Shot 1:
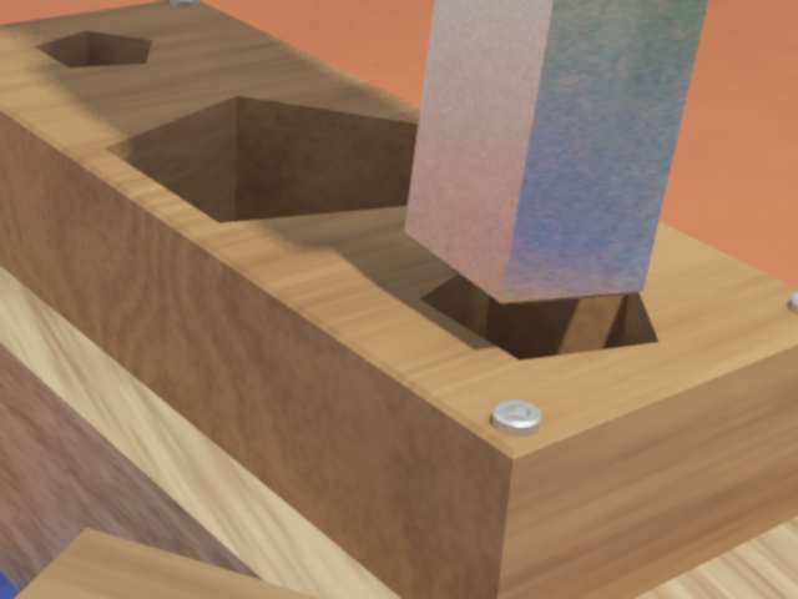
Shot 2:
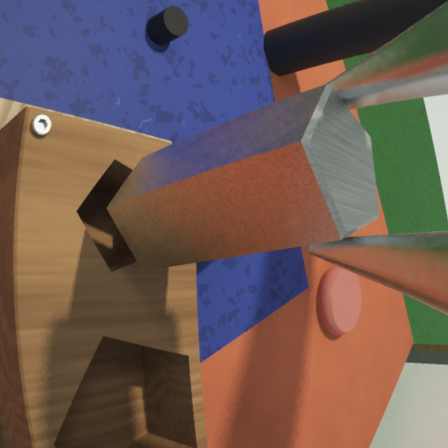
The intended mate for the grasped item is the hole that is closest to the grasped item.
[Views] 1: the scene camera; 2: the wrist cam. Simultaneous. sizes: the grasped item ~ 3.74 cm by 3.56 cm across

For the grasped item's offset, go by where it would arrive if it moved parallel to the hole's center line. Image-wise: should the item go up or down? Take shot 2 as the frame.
Up

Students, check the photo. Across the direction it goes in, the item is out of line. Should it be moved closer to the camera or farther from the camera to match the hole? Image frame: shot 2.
Closer

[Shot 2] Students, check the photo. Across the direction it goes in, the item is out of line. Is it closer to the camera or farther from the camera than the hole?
Farther

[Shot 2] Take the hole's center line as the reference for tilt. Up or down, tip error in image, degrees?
Down 5°

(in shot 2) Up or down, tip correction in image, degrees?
Up 5°
